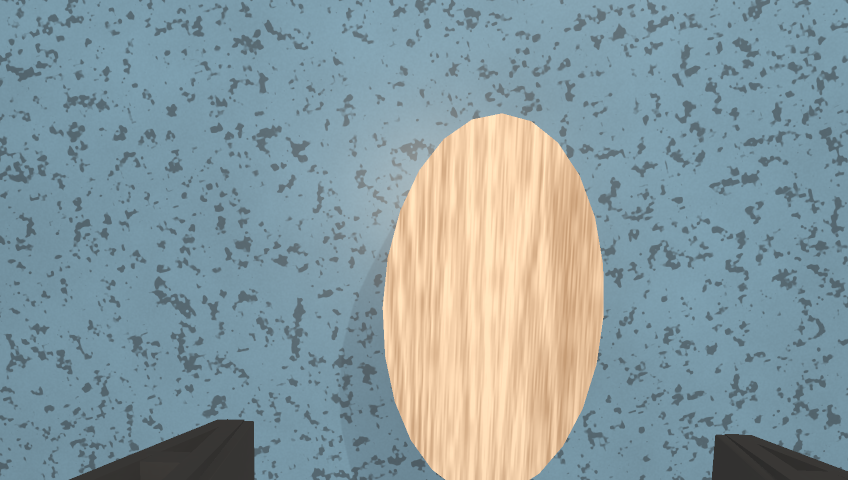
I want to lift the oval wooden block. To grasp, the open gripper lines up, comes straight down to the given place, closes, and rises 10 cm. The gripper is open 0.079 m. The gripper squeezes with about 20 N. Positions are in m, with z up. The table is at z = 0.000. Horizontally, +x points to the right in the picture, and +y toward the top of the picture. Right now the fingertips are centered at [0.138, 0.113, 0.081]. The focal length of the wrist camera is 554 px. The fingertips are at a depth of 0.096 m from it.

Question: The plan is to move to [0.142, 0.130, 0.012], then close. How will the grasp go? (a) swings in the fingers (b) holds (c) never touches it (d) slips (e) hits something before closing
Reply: b

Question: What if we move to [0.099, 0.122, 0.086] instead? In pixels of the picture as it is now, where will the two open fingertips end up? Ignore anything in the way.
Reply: [6, 415] and [484, 429]

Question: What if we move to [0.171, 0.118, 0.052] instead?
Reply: [438, 371] and [792, 381]
